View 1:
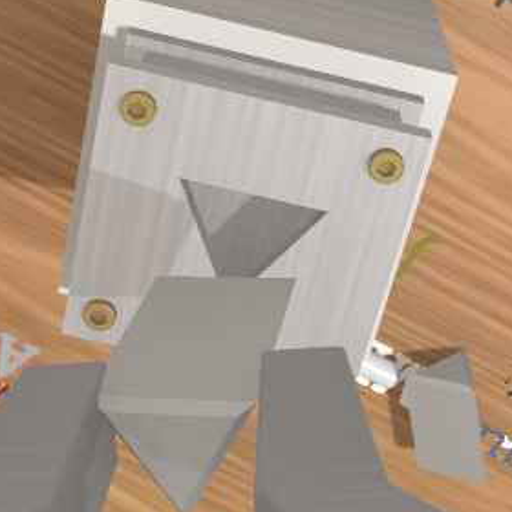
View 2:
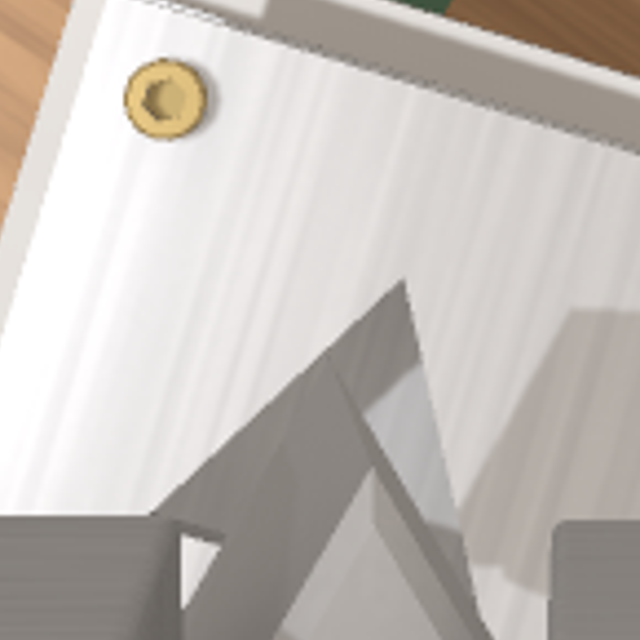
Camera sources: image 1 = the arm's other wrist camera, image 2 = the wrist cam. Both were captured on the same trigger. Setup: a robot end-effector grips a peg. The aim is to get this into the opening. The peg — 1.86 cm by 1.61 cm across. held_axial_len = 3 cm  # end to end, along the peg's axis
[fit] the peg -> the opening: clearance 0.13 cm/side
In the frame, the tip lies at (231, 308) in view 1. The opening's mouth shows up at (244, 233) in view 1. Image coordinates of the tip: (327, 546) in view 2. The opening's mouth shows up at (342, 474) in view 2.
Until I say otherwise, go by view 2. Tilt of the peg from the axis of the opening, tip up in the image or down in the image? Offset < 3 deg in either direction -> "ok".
ok

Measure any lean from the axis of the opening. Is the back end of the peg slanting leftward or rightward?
It slants rightward.

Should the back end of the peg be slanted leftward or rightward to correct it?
It should be slanted leftward.
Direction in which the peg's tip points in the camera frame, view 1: [0.15, -0.37, 0.92]

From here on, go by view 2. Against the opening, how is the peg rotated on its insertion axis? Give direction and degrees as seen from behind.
Anticlockwise 17°
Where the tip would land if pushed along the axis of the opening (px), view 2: (342, 473)
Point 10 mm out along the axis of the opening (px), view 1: (239, 265)
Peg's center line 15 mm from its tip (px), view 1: (205, 371)
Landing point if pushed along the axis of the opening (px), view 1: (244, 233)
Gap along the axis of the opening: 0.0217 m
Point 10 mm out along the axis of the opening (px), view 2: (335, 505)
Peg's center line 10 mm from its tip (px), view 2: (340, 595)
